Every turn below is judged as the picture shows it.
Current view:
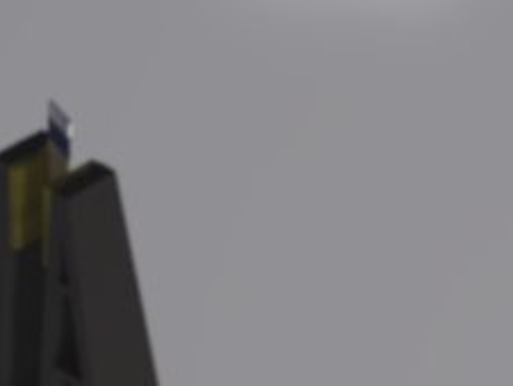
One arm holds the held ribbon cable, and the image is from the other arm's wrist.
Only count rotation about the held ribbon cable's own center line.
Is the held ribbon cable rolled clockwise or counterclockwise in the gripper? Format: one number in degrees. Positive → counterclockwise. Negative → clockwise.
-21

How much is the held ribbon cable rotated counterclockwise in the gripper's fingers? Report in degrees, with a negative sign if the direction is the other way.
-21
